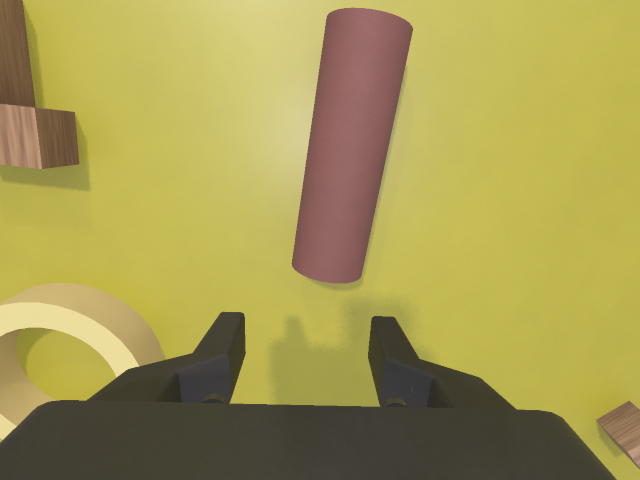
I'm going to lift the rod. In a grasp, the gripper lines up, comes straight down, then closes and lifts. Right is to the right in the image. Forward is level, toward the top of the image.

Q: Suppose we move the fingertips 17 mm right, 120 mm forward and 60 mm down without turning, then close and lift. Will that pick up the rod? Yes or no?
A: No

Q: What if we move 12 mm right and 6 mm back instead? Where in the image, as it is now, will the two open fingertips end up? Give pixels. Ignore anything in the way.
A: (279, 348) and (401, 351)

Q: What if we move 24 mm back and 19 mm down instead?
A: (258, 358) and (359, 361)

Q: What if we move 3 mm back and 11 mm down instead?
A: (251, 326) and (364, 329)

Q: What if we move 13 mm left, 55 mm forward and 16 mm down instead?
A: (206, 167) and (331, 172)
